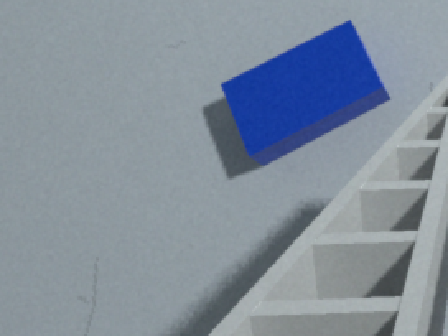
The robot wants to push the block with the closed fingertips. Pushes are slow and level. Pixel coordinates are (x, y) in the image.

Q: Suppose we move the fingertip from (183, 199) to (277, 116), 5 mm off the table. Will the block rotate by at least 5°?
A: No
